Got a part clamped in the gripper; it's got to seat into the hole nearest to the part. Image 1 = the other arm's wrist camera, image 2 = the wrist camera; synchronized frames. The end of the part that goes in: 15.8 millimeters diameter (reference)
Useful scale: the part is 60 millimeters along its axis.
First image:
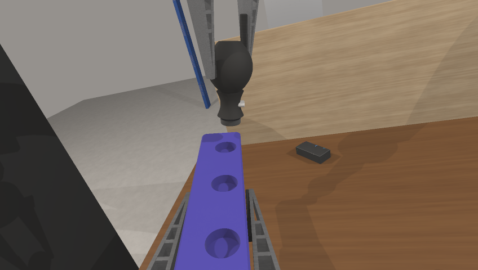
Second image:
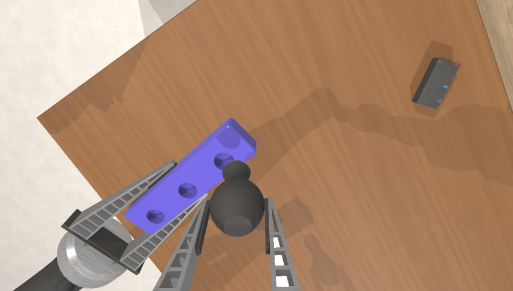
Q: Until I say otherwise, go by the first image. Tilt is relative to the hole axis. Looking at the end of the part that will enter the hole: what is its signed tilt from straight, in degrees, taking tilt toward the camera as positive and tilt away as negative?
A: 4°
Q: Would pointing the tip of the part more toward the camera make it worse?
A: Yes
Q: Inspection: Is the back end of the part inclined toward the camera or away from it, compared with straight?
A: The back end is inclined 4° away from the camera.
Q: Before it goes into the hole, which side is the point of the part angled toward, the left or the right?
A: It's angled toward the left.
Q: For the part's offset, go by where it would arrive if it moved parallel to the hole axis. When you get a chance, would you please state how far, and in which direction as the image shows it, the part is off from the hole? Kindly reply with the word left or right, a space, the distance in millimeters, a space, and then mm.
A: right 6 mm
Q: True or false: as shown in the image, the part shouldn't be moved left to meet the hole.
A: False
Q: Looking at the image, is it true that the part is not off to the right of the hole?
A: No
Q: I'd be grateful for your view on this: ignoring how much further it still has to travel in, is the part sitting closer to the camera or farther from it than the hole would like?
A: farther
